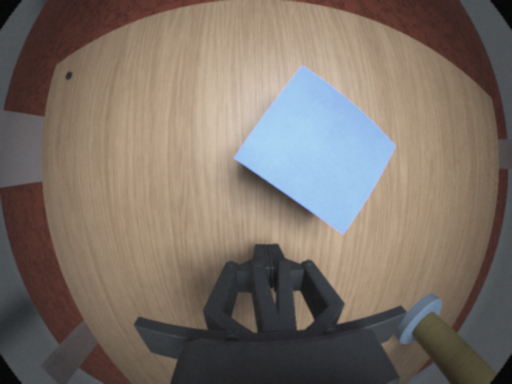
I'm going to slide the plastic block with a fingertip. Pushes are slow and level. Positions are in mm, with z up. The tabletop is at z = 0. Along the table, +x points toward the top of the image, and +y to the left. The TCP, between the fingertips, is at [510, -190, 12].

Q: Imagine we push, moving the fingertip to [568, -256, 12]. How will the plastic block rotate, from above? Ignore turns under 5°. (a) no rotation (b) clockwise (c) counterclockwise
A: c

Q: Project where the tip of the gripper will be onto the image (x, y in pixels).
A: [355, 175]

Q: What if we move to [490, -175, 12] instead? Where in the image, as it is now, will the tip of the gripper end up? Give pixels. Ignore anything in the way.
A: [246, 276]

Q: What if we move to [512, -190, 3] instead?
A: [265, 246]

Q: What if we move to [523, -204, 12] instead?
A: [287, 236]

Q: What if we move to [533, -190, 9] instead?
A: [266, 223]
